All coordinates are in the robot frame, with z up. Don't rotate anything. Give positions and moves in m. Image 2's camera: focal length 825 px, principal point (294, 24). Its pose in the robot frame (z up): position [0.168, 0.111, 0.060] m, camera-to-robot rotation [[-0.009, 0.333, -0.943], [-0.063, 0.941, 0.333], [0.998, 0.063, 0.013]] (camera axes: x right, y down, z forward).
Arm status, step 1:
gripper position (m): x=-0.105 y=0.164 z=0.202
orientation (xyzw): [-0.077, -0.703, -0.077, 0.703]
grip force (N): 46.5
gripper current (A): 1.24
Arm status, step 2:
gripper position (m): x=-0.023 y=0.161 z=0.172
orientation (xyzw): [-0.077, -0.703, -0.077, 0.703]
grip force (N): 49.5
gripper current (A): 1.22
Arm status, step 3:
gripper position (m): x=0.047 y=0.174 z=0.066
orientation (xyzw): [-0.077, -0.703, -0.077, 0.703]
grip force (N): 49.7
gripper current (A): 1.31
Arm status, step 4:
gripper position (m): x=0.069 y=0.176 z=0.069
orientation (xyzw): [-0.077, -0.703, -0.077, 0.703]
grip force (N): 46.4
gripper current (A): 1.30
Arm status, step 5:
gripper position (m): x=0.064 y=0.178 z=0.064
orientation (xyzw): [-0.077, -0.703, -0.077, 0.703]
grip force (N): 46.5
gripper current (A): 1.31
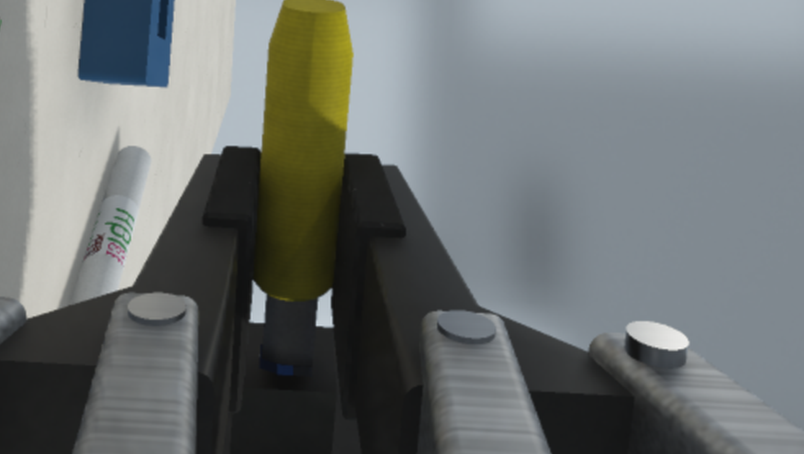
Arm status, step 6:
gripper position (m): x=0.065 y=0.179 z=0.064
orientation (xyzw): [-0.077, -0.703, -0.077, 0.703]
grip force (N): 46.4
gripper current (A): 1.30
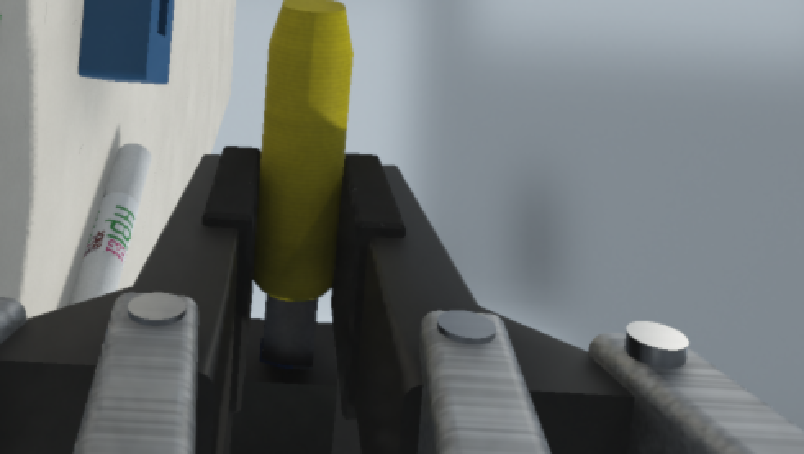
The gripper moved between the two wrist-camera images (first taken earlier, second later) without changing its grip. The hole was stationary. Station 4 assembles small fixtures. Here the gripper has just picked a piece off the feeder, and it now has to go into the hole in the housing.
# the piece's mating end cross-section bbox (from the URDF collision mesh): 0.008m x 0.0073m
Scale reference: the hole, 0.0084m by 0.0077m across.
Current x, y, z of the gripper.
x=0.065 y=0.179 z=0.064

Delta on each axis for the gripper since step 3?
x=0.018 y=0.005 z=-0.002

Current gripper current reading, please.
1.30 A
